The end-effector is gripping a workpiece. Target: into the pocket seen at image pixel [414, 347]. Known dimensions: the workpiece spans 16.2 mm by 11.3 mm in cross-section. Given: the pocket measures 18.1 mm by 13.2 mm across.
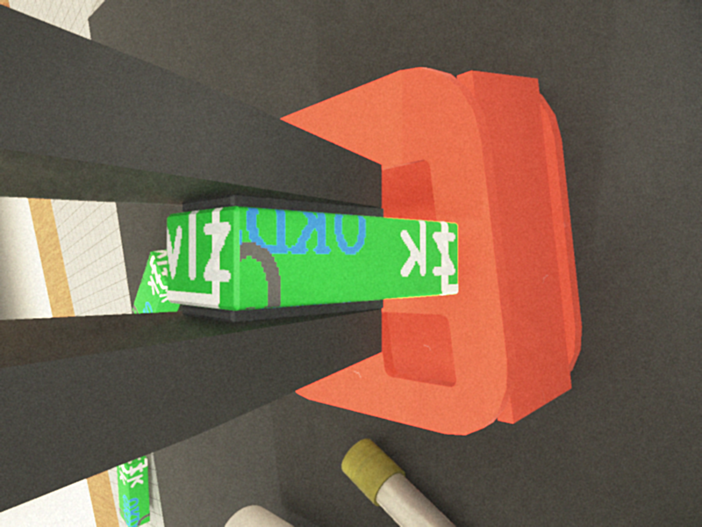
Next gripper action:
Swing the workpiece's back end 7 degrees toward the bottom of the picture and 5 degrees further from the camera, pivoting on its tip. Turn it 2 degrees anticlockwise, as seen from its back end. Move the workpiece 14.9 mm toward the bottom of the picture and 12.1 mm further from the camera. Then push it straight in.
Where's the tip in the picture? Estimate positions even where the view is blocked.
[419, 258]
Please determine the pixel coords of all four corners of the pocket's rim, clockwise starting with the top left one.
[377, 311], [448, 315], [457, 388], [385, 376]
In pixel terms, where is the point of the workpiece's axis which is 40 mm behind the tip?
[208, 258]
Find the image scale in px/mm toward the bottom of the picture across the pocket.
5.4
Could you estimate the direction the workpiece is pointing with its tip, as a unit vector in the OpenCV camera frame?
[0.71, 0.00, 0.70]
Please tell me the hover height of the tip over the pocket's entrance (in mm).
4.6 mm
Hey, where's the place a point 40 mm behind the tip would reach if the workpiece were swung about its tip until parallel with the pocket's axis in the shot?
[202, 305]
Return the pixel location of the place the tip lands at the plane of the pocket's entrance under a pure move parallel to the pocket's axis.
[437, 254]
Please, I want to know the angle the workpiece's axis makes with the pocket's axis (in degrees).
9 degrees
